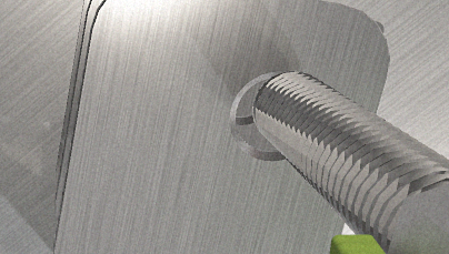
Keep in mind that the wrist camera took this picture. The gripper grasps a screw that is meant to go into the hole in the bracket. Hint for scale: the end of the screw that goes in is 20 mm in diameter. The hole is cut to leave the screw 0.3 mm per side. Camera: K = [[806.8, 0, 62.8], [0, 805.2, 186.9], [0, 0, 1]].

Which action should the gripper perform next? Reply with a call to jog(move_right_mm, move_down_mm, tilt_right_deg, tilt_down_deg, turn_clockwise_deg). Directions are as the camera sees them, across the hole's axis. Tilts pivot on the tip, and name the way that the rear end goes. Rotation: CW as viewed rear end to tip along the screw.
jog(-1.9, 4.1, 0, 0, 0)
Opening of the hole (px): (275, 117)
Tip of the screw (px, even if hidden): (289, 106)
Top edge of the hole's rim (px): (278, 79)
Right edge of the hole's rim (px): (313, 117)
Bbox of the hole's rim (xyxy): [237, 79, 313, 154]
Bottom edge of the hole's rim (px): (272, 154)
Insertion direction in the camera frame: [0.00, -0.32, 0.95]
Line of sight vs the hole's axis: 20 degrees
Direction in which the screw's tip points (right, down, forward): [0.00, -0.32, 0.95]
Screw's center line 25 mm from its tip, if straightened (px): (318, 130)
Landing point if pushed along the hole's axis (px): (284, 102)
